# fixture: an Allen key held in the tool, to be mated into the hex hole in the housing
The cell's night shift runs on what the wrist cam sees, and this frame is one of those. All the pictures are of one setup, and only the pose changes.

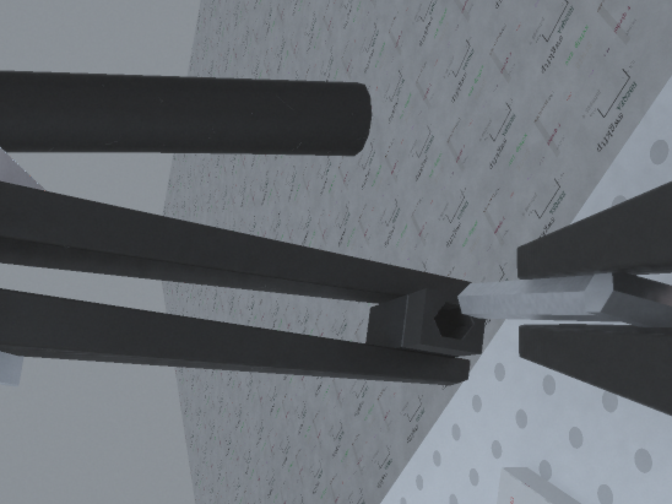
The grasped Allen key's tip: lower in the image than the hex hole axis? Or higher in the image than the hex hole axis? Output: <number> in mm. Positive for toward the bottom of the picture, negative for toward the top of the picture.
-2
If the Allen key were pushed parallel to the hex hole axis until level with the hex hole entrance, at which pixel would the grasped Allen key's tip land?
x=465, y=303

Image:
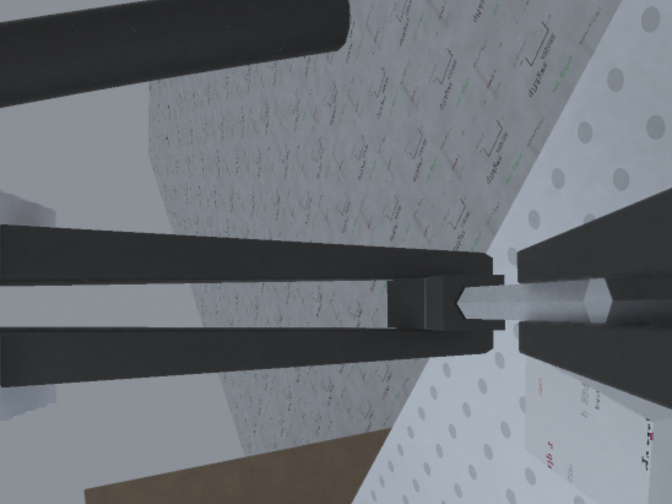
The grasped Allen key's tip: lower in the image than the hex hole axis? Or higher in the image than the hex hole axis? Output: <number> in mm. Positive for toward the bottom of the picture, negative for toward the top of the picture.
0
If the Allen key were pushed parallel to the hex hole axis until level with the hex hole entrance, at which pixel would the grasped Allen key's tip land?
x=460, y=303

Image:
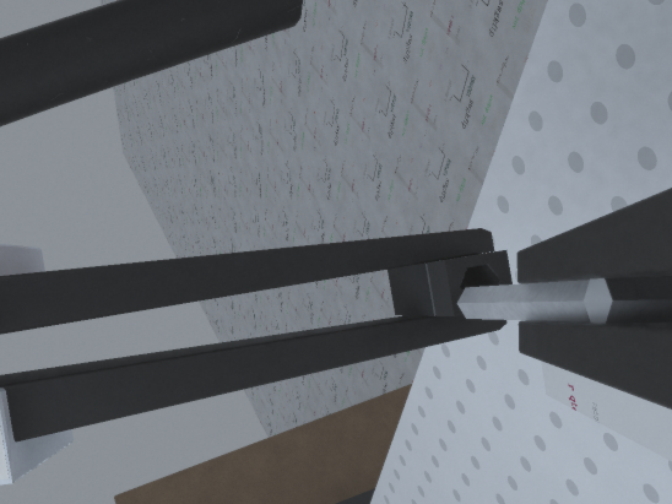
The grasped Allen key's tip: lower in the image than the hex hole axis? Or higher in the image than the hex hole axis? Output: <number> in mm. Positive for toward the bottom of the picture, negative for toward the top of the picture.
+3
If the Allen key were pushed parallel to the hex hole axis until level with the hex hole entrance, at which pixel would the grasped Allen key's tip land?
x=469, y=303

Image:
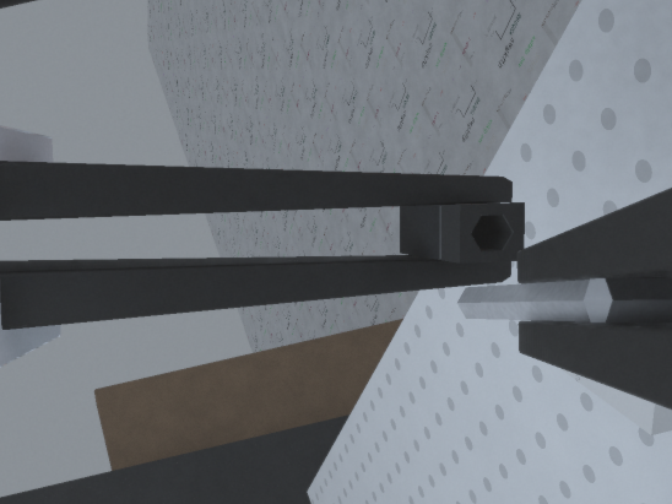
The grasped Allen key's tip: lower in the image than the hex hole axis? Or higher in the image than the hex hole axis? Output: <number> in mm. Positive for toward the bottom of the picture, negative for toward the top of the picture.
+11
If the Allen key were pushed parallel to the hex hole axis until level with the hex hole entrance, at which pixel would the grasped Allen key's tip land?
x=472, y=302

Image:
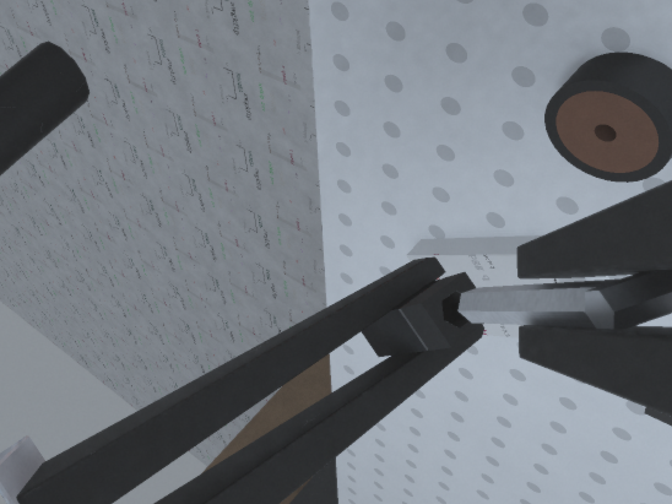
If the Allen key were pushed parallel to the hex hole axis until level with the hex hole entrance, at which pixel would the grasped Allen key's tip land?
x=437, y=313

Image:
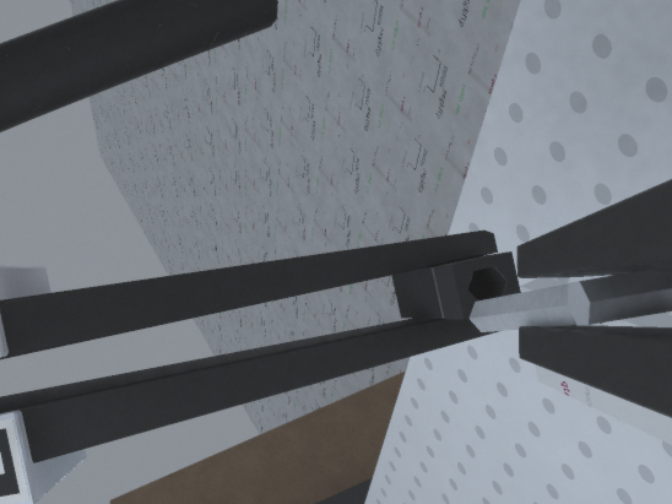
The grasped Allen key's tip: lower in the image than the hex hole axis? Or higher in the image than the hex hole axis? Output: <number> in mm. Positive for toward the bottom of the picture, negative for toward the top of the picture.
+5
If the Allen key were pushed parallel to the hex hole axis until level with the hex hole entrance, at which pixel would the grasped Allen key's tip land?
x=475, y=315
